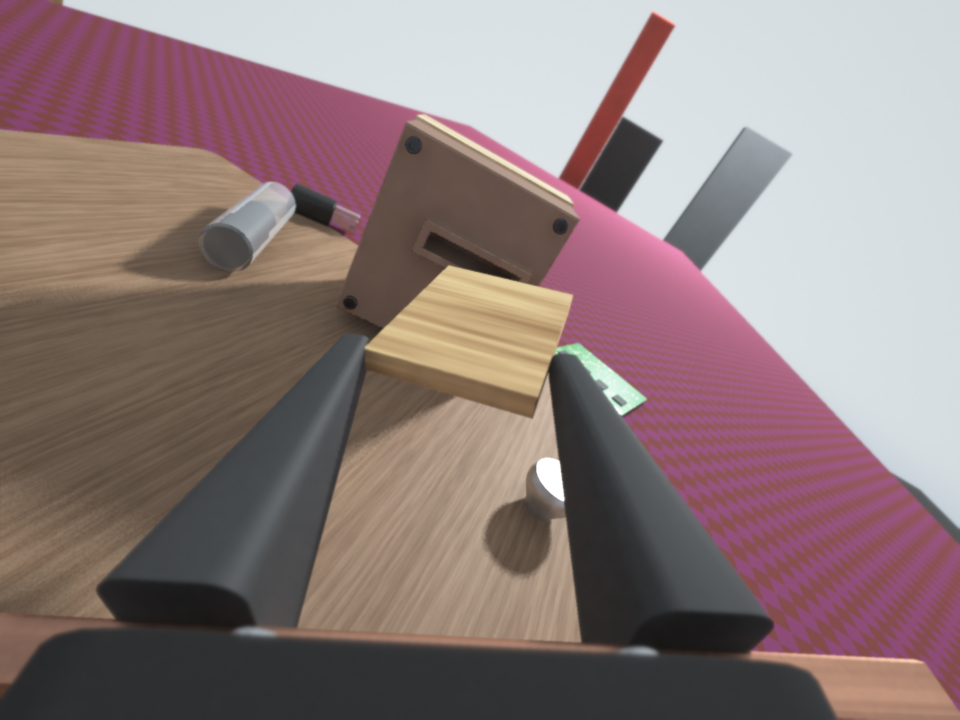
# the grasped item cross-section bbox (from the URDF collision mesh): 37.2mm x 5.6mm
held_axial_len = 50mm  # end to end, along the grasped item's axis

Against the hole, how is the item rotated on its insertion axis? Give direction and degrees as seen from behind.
Anticlockwise 20°
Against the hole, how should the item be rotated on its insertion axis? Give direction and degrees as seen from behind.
Clockwise 20°
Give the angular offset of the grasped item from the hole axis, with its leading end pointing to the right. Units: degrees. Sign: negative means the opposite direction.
15
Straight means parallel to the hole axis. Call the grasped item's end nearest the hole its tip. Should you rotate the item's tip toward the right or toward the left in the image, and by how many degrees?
Toward the left, 15°
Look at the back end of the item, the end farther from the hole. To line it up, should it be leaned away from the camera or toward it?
Toward it
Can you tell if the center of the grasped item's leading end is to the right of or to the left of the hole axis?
Right
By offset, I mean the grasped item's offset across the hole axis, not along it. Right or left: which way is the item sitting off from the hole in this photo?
right
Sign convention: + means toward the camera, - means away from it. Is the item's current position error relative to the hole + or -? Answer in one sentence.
The error is +.
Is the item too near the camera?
Yes
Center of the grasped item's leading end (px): (507, 288)
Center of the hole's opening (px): (472, 263)
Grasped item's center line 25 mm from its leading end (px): (482, 327)
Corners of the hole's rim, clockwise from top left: (430, 231), (521, 278), (511, 293), (422, 248)
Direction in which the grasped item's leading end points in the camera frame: [0.30, -0.51, 0.81]
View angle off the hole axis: 17°
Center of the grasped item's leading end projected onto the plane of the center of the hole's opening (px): (506, 246)
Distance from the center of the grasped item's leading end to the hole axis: 14.4 mm
